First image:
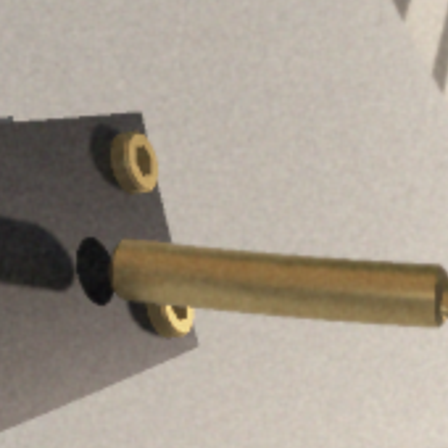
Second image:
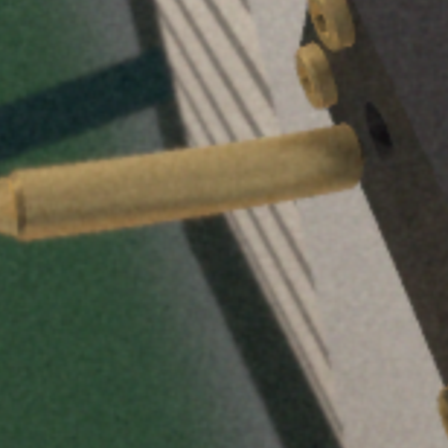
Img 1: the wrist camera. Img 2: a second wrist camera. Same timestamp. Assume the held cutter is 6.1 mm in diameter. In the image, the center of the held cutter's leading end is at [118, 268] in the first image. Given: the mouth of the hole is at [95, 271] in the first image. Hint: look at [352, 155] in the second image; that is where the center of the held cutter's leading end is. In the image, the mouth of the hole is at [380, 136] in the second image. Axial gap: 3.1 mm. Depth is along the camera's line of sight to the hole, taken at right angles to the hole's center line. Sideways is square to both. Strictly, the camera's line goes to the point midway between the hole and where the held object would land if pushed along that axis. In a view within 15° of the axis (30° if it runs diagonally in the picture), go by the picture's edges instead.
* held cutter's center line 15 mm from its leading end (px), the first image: [266, 284]
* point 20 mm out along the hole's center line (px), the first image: [273, 240]
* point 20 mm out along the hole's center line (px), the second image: [176, 220]
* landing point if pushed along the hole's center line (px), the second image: [383, 142]
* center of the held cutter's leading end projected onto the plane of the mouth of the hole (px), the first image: [92, 272]
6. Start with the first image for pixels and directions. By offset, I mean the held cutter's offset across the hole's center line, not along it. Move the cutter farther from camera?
Yes
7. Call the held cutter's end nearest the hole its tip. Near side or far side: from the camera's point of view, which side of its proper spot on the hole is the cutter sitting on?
Near side
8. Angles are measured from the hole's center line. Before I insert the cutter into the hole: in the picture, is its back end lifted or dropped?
Dropped
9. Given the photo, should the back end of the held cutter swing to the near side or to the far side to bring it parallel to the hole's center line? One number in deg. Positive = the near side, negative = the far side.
+9.6
